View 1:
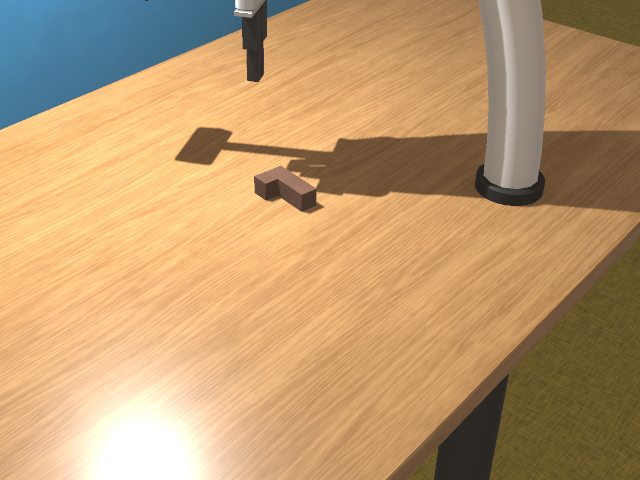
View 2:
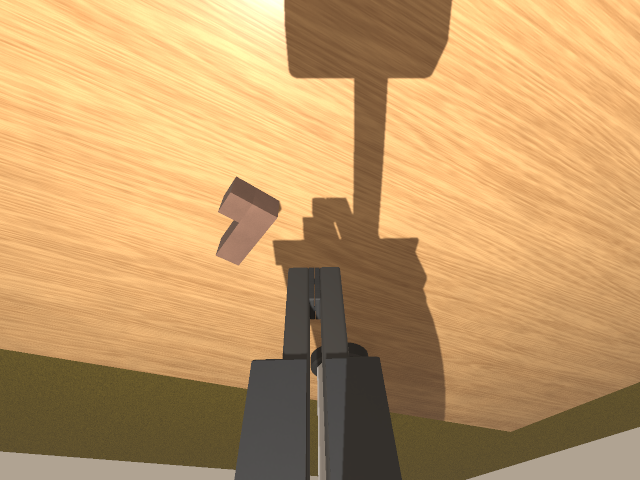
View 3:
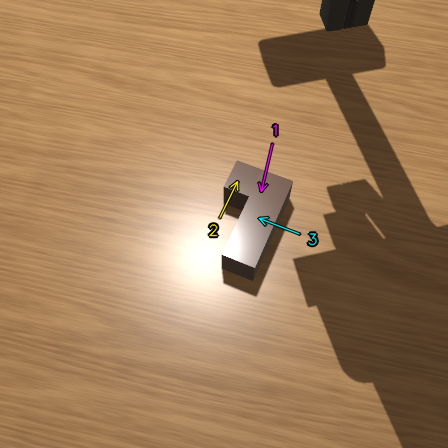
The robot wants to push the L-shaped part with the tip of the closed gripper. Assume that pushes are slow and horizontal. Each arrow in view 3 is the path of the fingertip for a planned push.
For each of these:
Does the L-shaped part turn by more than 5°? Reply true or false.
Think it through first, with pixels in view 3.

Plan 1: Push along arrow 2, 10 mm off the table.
Center of mass: (254, 216)
Path: (219, 217) to (237, 181)
Looking along the push, its line passes 23 mm left of the center of mass.
Pushing on the left turns it clockwise.
Answer: true
